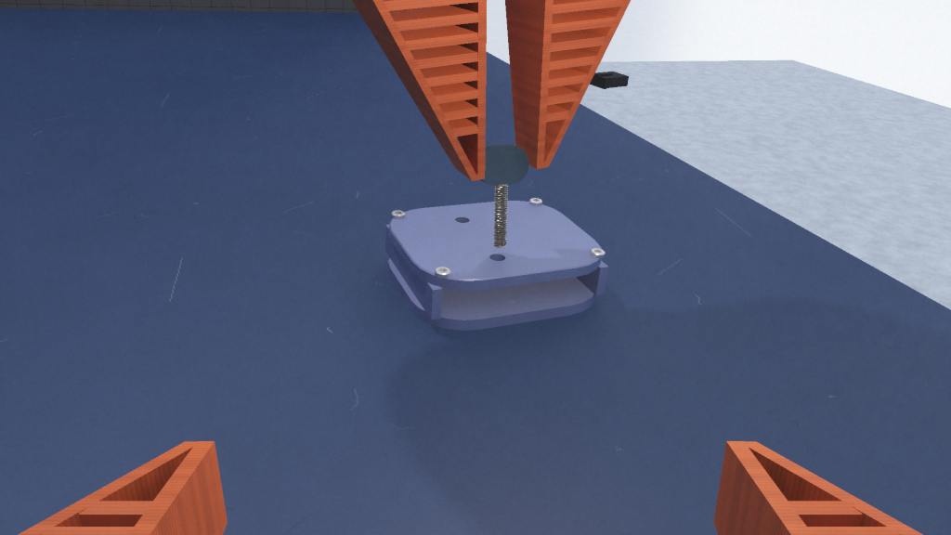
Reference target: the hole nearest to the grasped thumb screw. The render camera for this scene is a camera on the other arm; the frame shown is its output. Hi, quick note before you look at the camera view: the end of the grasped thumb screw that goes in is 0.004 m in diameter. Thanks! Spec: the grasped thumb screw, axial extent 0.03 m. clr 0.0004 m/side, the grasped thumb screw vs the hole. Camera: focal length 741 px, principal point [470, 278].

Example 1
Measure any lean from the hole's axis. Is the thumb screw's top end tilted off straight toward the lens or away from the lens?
Away from the lens, 11 degrees.
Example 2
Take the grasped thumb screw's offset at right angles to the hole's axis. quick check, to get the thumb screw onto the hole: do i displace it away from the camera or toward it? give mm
toward the camera, 2 mm
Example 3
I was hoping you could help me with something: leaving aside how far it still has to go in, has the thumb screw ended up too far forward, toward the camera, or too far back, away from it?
back
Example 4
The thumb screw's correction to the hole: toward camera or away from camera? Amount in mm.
Toward camera, 2 mm.
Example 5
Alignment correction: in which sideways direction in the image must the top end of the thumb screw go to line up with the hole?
Right
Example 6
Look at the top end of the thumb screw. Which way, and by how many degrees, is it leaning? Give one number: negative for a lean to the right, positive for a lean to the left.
+4°
